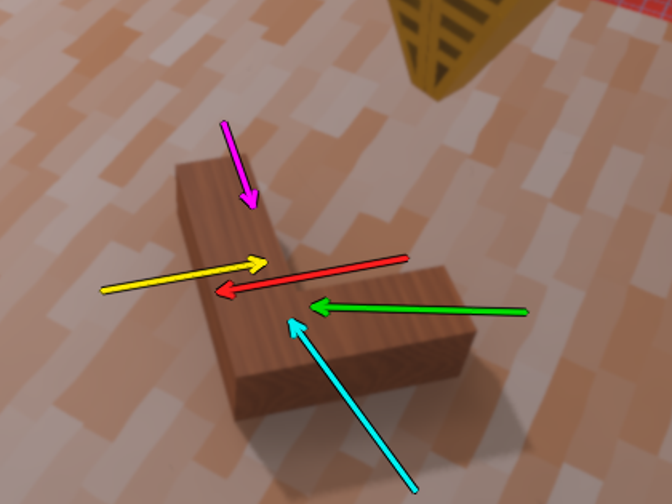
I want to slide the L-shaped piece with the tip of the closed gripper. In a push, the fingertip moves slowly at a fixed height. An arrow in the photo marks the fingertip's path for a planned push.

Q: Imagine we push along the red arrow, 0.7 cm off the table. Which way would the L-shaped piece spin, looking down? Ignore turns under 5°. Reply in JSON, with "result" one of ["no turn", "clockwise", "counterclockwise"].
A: {"result": "counterclockwise"}

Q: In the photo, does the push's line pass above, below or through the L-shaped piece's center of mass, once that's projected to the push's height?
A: Above it

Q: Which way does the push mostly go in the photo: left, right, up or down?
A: left

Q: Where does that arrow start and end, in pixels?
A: From (406, 258) to (218, 291)
